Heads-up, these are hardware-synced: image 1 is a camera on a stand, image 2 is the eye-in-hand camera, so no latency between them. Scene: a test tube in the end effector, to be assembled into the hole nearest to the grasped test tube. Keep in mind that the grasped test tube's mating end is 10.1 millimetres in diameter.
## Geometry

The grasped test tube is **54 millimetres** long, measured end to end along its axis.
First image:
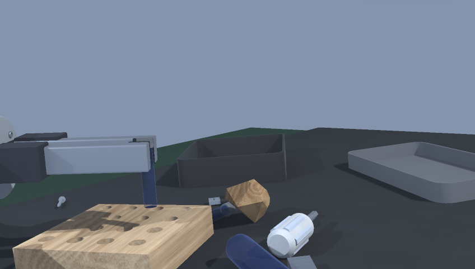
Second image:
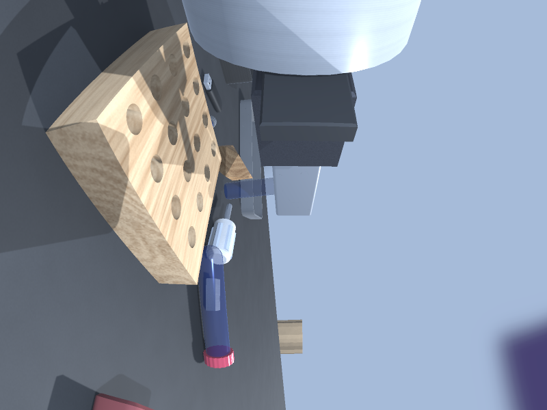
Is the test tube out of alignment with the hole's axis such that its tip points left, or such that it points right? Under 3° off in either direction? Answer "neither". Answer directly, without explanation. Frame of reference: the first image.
neither
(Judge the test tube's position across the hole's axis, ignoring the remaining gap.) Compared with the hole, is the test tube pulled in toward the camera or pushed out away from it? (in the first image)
Pushed out
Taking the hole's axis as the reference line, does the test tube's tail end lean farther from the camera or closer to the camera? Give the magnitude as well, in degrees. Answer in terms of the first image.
Farther, 4°
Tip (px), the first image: (150, 206)
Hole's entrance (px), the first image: (154, 230)
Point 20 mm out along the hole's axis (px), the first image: (151, 204)
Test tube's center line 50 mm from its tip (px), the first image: (145, 142)
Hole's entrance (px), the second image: (200, 201)
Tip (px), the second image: (225, 191)
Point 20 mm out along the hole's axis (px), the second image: (231, 200)
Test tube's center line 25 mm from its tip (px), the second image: (266, 186)
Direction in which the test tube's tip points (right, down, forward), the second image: [-0.99, 0.10, 0.04]
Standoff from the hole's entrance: 16.8 mm
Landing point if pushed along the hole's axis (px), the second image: (199, 192)
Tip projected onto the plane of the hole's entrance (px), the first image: (153, 228)
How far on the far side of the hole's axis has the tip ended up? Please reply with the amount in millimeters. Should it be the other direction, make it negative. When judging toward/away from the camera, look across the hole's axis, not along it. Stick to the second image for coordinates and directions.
0.3
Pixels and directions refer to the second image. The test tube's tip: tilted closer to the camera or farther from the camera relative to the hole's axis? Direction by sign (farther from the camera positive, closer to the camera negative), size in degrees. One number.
-2
